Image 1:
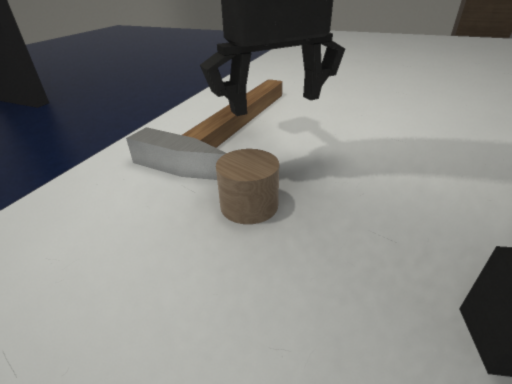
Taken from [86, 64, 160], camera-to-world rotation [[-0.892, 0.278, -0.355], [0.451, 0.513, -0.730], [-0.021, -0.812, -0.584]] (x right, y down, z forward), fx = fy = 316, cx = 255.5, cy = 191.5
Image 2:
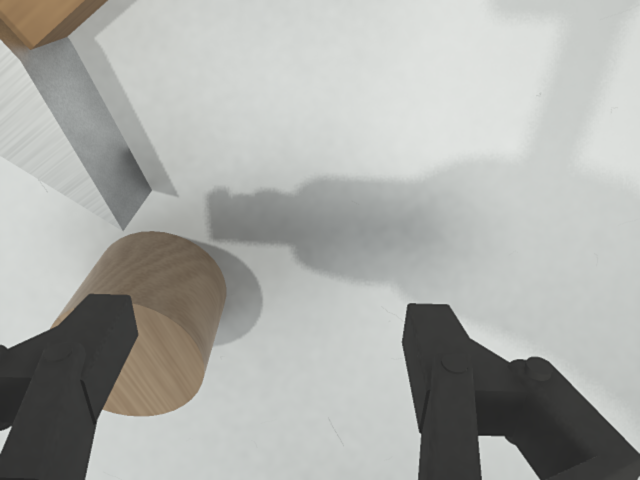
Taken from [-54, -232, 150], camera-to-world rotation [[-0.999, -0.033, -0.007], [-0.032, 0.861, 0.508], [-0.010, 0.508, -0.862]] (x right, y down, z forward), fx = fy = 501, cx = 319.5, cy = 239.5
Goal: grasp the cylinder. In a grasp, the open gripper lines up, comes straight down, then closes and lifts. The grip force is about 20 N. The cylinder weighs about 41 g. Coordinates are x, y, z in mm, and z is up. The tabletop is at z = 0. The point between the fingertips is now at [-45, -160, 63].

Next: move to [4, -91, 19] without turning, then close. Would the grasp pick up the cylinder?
No

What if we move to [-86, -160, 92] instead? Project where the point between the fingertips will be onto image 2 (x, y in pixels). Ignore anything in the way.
[490, 432]

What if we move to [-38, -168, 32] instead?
[255, 221]

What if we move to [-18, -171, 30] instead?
[182, 206]

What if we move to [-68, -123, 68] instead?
[363, 450]

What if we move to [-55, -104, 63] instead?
[310, 477]

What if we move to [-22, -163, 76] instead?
[146, 348]
